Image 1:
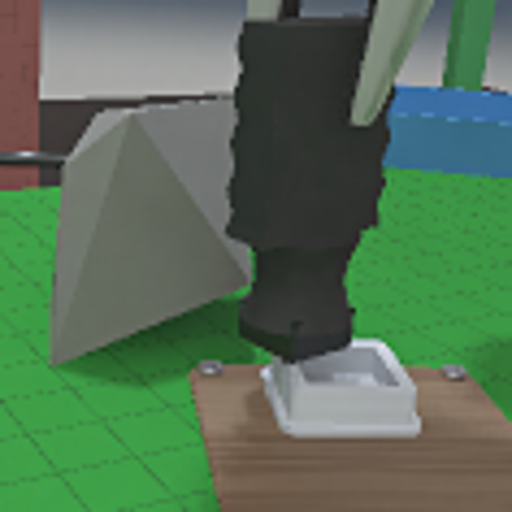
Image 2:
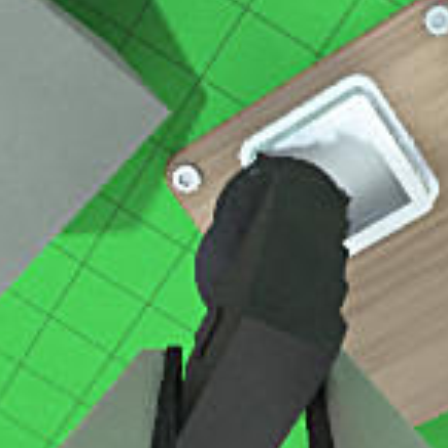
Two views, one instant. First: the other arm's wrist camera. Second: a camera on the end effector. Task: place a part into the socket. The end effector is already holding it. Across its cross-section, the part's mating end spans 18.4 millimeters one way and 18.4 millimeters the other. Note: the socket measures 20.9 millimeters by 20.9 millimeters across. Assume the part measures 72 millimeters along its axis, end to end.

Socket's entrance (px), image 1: (341,364)
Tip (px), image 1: (293,342)
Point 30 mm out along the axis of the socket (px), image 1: (357,239)
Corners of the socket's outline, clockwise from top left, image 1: (288,345), (374,346), (399,385), (306,383)
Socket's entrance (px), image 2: (339,186)
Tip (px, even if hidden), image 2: (282,208)
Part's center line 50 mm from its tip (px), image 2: (253,343)
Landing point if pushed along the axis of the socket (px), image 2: (284,201)
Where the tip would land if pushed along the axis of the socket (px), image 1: (292,358)
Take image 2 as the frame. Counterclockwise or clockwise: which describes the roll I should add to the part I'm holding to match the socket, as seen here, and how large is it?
Clockwise, 31°.
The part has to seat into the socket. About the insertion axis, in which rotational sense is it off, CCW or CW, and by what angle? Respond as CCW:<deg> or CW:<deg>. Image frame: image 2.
CCW:31
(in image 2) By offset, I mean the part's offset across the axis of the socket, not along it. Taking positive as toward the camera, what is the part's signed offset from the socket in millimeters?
-4.4 mm
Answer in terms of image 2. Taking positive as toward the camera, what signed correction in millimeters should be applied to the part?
+4.4 mm
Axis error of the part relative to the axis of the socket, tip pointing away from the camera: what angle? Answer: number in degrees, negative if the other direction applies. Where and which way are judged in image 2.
-1
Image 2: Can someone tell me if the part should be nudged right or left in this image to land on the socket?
It should be nudged right.
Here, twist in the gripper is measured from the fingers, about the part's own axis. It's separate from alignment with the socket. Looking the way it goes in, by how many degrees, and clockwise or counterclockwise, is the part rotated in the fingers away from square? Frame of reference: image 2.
It's rotated 25° clockwise away from square.
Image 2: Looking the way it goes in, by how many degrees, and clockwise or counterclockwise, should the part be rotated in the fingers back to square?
It should be rotated 25° counterclockwise back to square.
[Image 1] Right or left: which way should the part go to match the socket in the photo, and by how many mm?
Right, 11.4 mm
